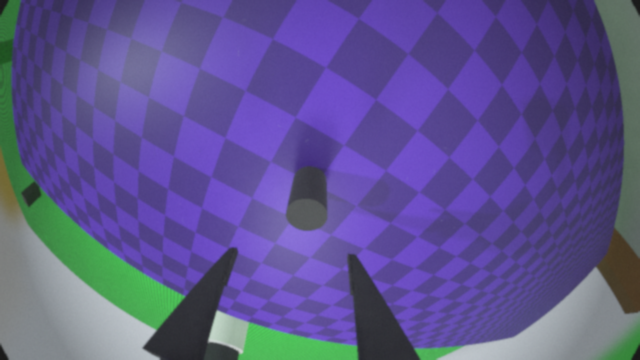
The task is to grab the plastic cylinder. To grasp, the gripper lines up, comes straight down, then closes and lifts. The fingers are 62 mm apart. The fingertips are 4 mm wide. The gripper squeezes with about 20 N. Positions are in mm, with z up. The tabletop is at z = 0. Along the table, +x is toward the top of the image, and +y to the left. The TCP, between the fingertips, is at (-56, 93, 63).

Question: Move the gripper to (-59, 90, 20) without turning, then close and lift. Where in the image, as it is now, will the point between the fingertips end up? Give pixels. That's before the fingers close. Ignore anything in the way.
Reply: (302, 210)

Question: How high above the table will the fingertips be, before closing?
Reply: 20 mm

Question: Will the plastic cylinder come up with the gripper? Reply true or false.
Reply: false
